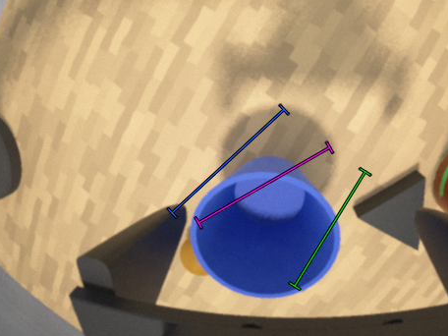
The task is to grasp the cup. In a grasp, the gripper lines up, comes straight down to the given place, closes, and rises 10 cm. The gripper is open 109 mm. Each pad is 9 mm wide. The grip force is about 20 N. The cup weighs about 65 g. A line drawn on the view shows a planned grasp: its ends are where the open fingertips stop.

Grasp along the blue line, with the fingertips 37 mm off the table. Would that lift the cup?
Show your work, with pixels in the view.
Open fingertips: (172, 212) and (284, 109)
Way in: clear.
The fingers overlap it by 38 mm from their tips.
They meet a corner or a slope.
That's too steep for friction to hold.
Answer: No
